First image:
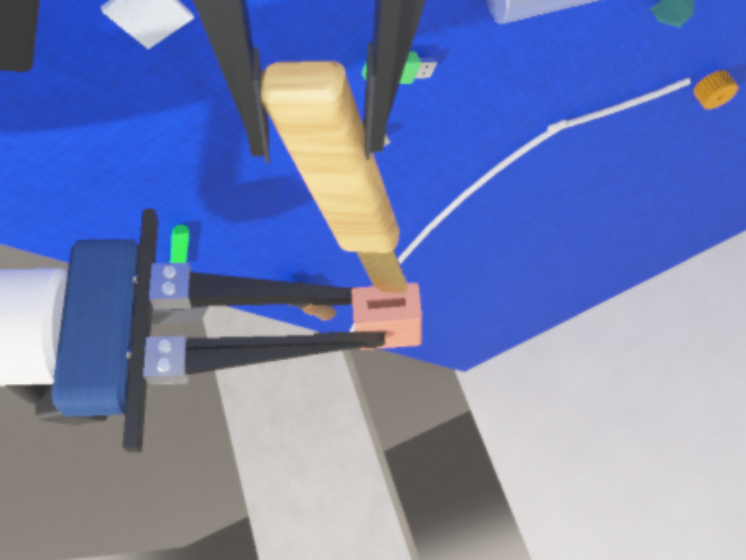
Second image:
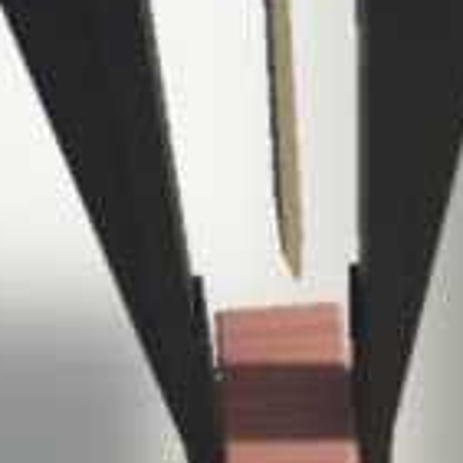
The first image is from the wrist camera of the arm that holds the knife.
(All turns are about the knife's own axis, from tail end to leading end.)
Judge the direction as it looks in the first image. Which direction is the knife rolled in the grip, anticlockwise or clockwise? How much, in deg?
11° clockwise

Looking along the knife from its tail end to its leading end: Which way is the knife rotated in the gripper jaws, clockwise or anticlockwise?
clockwise

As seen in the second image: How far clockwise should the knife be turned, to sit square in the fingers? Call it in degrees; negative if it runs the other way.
11
